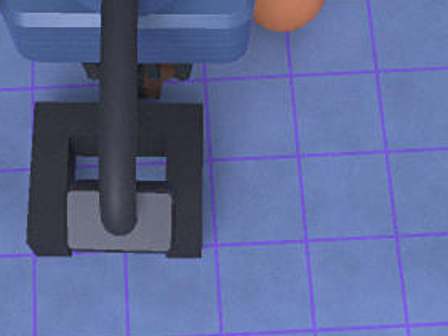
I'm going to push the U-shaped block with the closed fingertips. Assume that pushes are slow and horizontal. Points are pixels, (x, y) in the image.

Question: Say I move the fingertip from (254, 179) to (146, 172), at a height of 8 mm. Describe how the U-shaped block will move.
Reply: It slides along with almost no turn.
